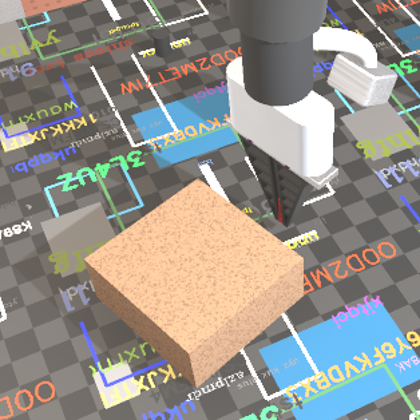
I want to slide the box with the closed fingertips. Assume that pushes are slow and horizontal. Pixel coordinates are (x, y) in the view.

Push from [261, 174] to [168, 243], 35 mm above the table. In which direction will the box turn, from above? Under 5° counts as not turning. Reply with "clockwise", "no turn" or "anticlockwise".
anticlockwise
